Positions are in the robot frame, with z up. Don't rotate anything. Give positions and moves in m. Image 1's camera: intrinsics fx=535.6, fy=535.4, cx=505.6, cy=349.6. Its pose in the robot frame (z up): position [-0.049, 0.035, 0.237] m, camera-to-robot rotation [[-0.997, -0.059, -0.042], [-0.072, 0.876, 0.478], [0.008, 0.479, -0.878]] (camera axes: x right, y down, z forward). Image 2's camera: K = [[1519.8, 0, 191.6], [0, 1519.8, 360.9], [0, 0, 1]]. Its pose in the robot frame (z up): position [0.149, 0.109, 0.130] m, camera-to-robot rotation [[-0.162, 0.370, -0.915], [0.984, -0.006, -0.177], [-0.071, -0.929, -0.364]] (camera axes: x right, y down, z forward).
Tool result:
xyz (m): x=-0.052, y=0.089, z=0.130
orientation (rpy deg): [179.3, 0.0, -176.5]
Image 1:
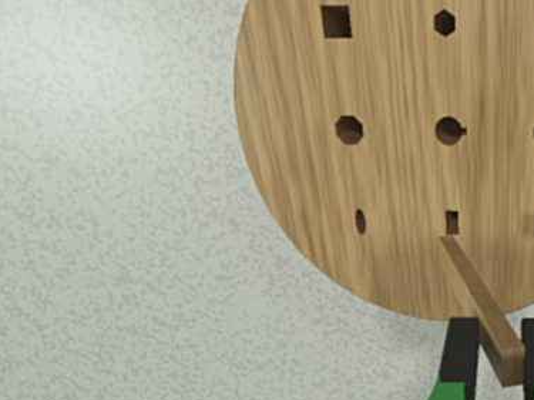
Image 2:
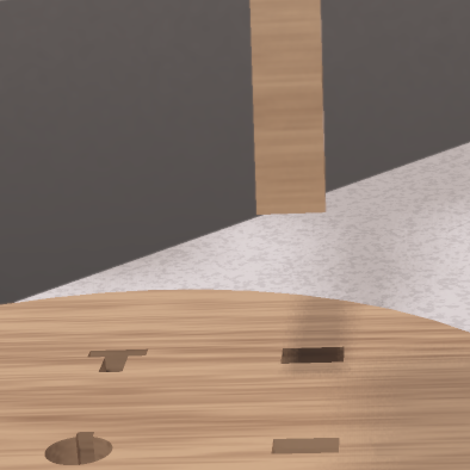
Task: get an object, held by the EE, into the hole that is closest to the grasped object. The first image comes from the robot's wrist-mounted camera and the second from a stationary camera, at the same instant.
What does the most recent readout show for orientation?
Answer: [179.3, 0.0, -176.5]
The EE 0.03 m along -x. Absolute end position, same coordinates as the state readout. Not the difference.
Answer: x=-0.082, y=0.089, z=0.130
